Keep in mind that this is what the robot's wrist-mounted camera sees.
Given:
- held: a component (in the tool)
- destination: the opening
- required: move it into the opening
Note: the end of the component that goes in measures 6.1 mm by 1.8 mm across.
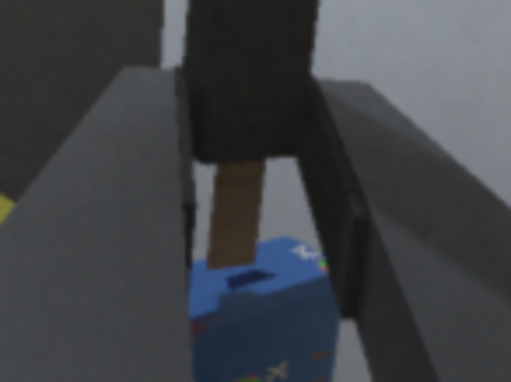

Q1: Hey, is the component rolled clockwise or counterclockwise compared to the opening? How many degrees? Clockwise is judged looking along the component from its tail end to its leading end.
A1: Hard to tell from this view: somewhere between 30° clockwise and 0°. A closer look or another angle would help.
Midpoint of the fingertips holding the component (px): (240, 110)
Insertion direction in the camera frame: [-0.05, 0.95, 0.31]
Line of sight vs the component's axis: 61°
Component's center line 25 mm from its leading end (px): (248, 51)
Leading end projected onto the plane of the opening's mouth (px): (225, 283)
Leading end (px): (227, 264)
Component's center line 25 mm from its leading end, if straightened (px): (248, 51)

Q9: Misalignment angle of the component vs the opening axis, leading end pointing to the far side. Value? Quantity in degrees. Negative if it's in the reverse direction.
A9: 0

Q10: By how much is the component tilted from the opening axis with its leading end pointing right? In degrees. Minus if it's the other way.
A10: 0
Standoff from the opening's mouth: 2.5 mm

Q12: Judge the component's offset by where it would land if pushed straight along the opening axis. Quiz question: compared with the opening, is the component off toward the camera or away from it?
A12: Toward it

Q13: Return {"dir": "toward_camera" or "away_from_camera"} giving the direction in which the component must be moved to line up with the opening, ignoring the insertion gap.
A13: {"dir": "away_from_camera"}
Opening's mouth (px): (247, 278)
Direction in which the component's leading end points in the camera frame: [-0.05, 0.95, 0.31]

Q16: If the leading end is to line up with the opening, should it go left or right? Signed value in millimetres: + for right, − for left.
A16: +2.4

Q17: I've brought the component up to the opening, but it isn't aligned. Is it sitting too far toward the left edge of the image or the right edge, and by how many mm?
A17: The left edge, 2.4 mm
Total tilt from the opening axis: 0°
